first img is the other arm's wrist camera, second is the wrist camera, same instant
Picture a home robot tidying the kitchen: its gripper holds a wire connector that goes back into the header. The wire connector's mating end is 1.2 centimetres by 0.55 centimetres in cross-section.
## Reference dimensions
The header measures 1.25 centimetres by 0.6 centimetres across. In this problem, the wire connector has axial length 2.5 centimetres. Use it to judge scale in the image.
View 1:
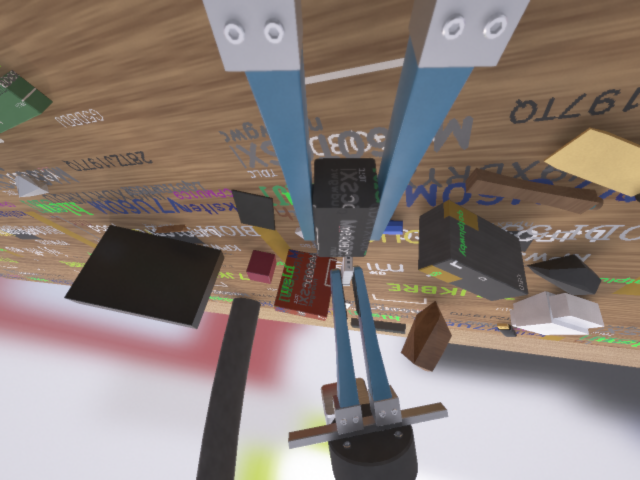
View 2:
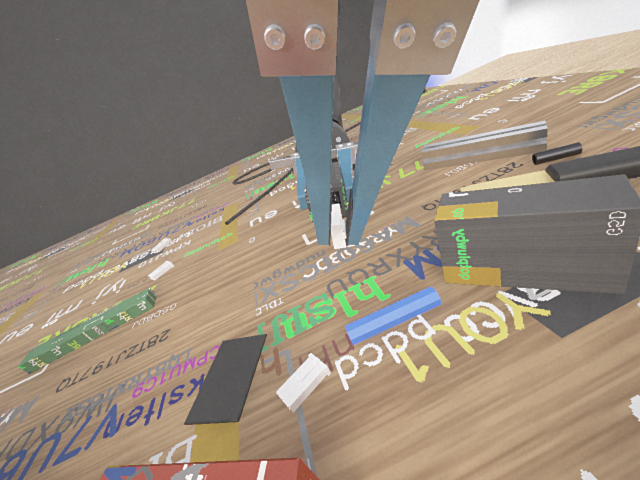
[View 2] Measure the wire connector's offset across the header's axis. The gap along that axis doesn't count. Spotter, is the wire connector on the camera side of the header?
Yes
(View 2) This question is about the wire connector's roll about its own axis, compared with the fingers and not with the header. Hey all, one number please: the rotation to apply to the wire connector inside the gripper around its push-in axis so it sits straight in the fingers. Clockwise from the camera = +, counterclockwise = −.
11°
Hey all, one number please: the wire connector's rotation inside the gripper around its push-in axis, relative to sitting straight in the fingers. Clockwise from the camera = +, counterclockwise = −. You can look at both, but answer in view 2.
-11°
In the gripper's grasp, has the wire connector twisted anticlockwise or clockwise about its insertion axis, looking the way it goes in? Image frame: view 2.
Anticlockwise
